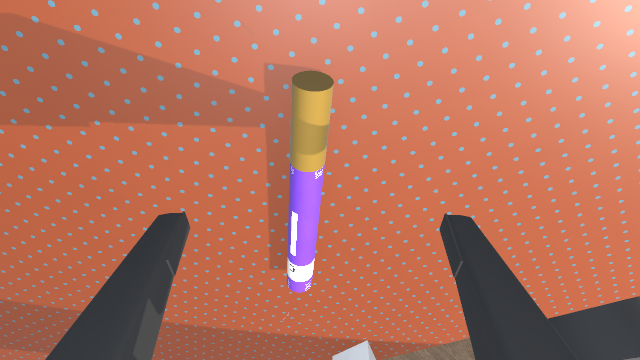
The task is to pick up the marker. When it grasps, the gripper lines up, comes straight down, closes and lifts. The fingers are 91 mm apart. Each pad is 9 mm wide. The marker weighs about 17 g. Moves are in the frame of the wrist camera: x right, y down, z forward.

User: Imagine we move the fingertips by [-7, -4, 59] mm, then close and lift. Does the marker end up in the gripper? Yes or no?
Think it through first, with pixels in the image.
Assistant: Open fingertips: [214, 200] and [392, 201]
Their height above the table: 6 mm
Way in: clear.
The fingers overlap it by 10 mm from their tips.
Width at the pads: 15 mm
Once gripped, the pads press on it head-on.
Weight: about 17 g
Center of mass: [304, 204], 0 mm horizontally from the middle of where it's gripped
The pads can hold that.
Answer: Yes
